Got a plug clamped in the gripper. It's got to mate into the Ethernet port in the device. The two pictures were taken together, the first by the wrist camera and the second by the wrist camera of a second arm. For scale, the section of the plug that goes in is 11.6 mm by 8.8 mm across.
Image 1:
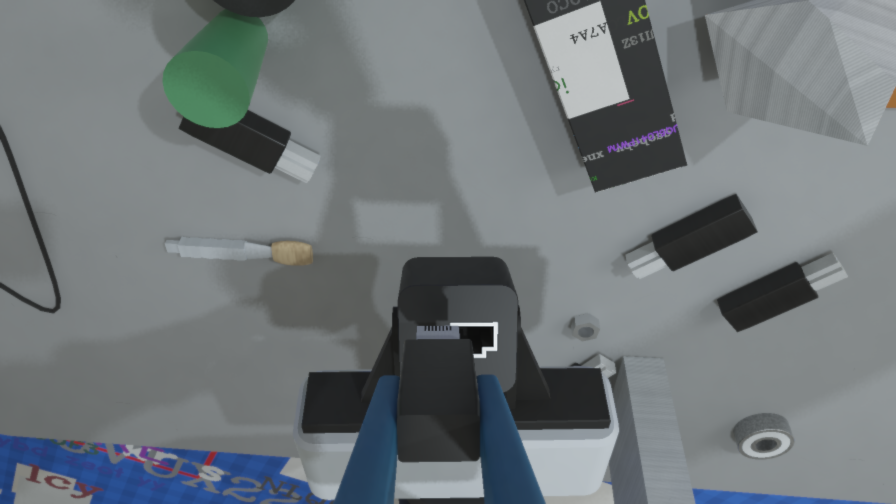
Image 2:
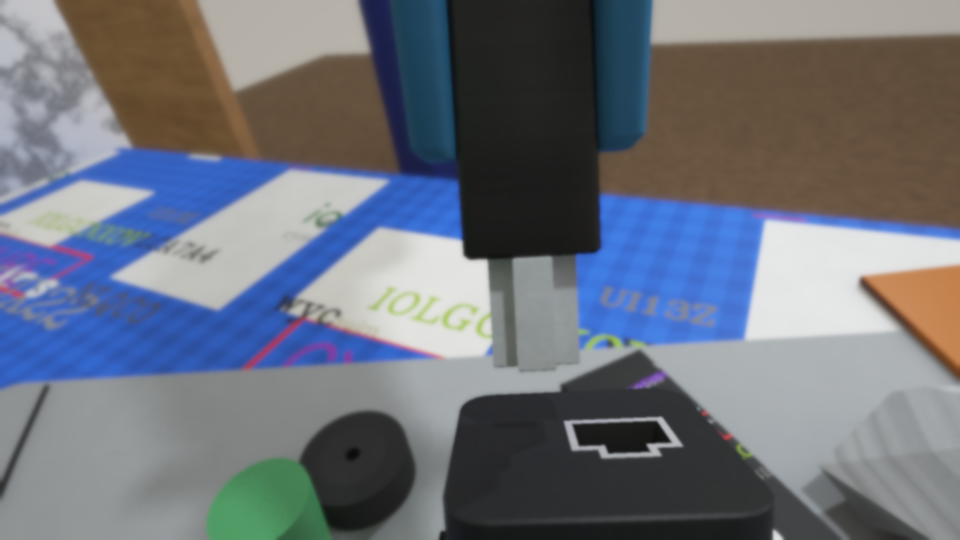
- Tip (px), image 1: [437, 336]
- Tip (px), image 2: [535, 358]
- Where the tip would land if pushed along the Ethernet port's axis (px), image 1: [437, 324]
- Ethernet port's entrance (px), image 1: [473, 336]

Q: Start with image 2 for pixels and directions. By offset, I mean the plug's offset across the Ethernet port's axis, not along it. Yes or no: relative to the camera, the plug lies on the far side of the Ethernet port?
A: Yes

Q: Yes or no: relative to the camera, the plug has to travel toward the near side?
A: Yes
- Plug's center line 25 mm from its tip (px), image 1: [438, 374]
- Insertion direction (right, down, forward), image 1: [-0.02, -0.27, 0.96]
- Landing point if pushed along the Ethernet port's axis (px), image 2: [538, 423]
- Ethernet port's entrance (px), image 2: [619, 433]
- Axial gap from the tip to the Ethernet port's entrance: 9.5 mm
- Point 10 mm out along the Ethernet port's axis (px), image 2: [617, 361]
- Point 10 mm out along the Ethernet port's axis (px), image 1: [475, 350]
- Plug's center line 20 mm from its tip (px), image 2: [528, 216]
